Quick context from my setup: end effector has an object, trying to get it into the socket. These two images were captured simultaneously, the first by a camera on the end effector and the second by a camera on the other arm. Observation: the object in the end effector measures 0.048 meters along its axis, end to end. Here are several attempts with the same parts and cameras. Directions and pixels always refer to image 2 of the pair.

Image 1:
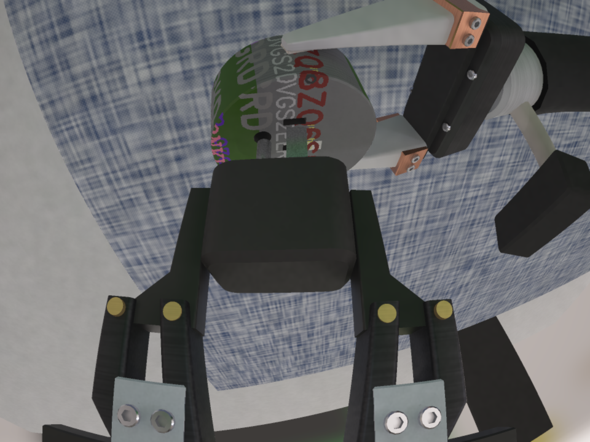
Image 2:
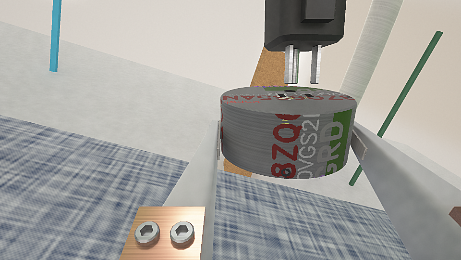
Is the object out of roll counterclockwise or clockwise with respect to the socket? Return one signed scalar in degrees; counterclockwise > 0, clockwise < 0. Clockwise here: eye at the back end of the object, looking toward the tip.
+5

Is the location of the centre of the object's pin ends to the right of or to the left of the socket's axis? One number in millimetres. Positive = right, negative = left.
+1.8
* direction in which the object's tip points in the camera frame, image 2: [0.00, 0.98, 0.18]

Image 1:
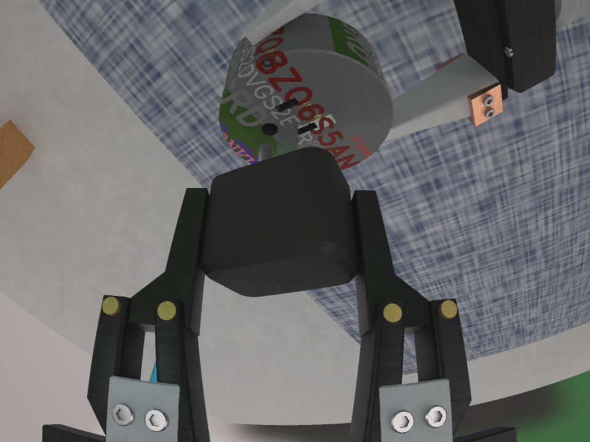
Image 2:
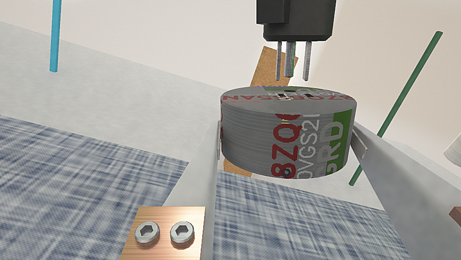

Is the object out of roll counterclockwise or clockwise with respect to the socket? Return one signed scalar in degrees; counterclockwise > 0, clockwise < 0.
-7

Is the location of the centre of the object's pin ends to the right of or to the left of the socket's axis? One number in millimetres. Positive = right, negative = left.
-1.9

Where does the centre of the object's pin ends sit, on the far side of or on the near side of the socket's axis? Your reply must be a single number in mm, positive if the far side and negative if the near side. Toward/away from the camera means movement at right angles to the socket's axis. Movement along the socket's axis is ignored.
+1.3
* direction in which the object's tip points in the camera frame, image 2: [0.00, 0.94, 0.33]

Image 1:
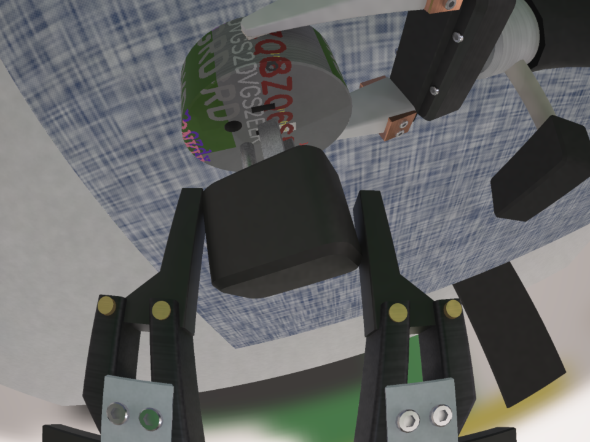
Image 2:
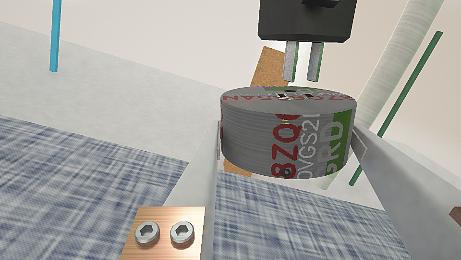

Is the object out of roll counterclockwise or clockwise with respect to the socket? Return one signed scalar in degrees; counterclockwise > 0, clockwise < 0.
+21

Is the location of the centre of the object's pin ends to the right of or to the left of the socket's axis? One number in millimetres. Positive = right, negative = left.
+0.1

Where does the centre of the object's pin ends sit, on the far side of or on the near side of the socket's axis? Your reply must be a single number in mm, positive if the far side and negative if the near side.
-2.9
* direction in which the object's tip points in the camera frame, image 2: [-0.05, 0.94, 0.33]
